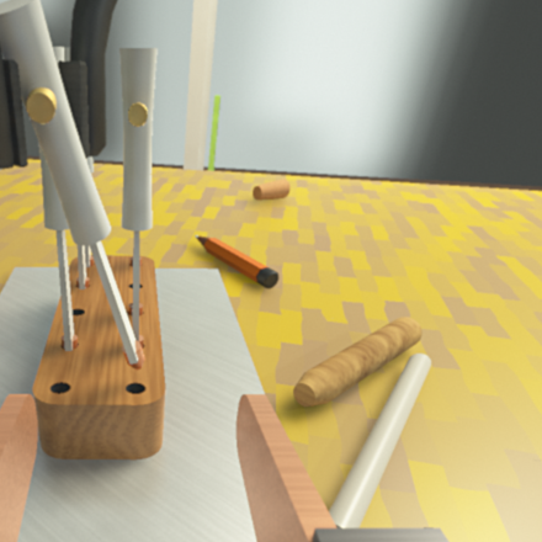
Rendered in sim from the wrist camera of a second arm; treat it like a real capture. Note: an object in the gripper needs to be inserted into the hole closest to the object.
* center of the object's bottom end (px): (138, 367)
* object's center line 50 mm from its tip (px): (88, 223)
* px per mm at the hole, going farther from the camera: 1.8
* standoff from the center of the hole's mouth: 0.0053 m
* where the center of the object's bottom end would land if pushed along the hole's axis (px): (138, 381)
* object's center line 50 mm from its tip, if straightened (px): (140, 196)
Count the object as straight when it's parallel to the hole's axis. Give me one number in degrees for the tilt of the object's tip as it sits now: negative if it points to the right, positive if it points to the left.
-14°
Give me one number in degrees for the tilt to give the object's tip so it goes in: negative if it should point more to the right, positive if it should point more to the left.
+14°
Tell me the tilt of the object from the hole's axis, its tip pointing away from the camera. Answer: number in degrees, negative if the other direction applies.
15
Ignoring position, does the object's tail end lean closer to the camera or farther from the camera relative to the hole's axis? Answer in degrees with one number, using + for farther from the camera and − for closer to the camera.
-15
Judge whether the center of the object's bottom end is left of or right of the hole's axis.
right
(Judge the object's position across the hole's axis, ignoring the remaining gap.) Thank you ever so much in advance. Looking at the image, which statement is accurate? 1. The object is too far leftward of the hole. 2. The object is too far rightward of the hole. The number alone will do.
2
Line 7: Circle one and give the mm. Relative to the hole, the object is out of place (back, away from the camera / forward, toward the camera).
Back, away from the camera, 3.9 mm
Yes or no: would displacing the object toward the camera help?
Yes
